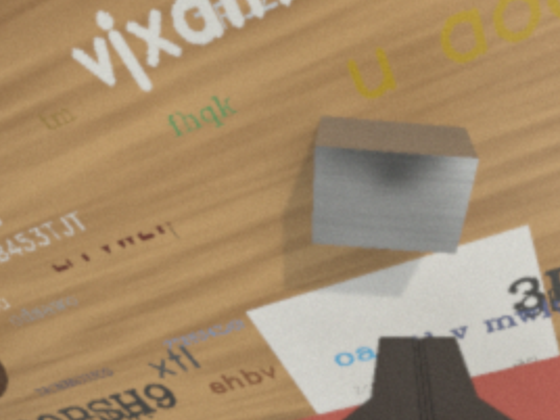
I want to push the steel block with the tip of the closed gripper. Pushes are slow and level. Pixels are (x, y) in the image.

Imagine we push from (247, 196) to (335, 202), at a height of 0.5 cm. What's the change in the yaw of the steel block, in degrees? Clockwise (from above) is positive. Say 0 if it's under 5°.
-18
